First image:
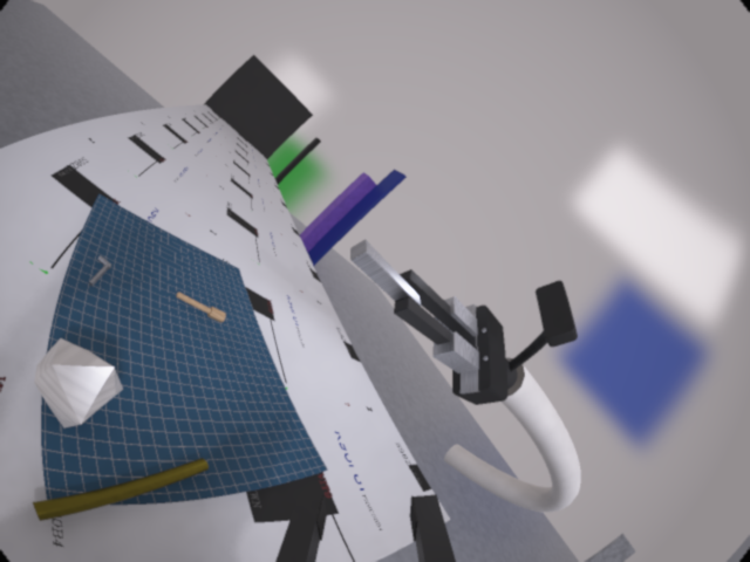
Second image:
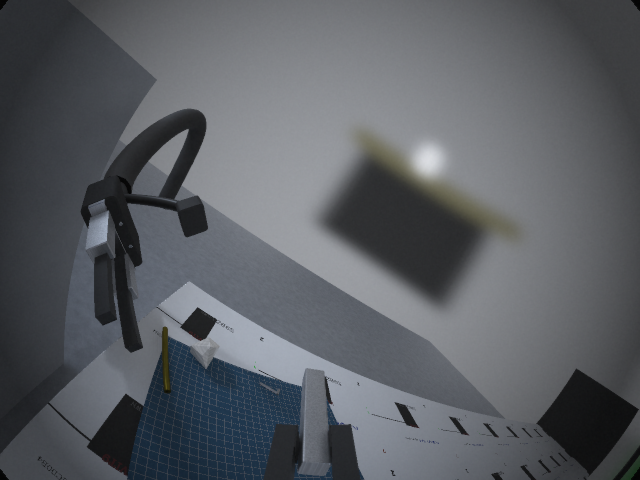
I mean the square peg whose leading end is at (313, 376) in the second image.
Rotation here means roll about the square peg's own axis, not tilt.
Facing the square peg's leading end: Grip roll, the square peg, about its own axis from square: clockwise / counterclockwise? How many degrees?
13° counterclockwise
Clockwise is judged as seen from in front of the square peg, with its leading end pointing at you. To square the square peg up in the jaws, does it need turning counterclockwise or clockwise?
clockwise
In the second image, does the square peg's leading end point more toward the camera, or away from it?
away
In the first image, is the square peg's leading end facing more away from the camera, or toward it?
toward
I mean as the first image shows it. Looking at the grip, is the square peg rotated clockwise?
no
